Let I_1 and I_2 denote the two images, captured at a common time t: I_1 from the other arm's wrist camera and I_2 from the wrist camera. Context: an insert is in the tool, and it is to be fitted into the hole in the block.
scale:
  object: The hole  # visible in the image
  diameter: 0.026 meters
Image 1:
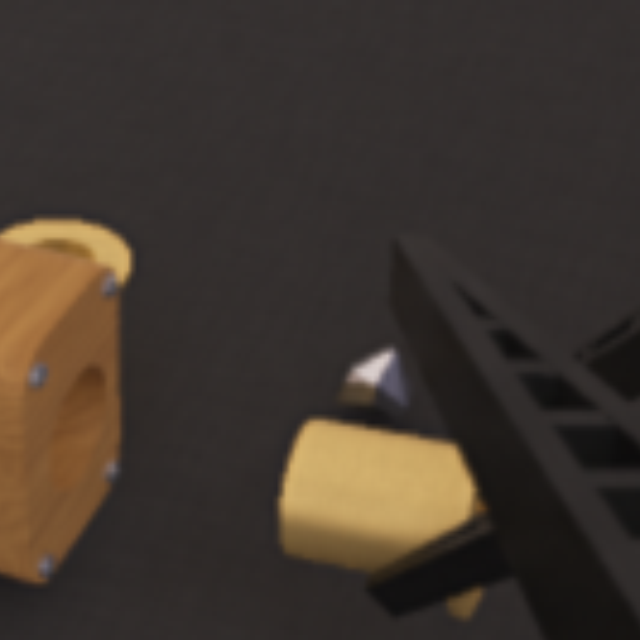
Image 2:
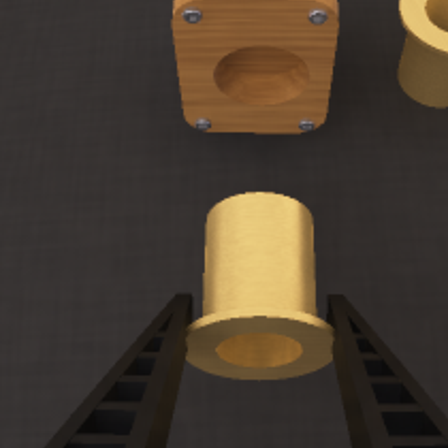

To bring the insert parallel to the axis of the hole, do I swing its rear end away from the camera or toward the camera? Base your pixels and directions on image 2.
Away
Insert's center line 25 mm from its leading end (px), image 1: [436, 513]
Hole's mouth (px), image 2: [261, 76]
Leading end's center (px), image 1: [303, 487]
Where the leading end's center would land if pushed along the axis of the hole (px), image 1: [78, 423]

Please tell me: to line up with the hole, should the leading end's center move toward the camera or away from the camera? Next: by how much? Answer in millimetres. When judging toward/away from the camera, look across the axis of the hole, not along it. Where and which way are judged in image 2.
Away, 1.4 mm

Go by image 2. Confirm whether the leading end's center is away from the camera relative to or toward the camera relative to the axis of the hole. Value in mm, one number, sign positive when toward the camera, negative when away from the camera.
1.4
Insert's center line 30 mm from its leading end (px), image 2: [259, 336]

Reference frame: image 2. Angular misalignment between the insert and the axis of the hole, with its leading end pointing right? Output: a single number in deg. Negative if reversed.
0
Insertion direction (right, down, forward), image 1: [-0.92, -0.24, 0.32]
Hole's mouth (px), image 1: [78, 428]
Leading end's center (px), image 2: [259, 223]
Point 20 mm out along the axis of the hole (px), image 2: [260, 137]
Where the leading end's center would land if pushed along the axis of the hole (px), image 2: [261, 73]
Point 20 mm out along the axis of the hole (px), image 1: [174, 455]
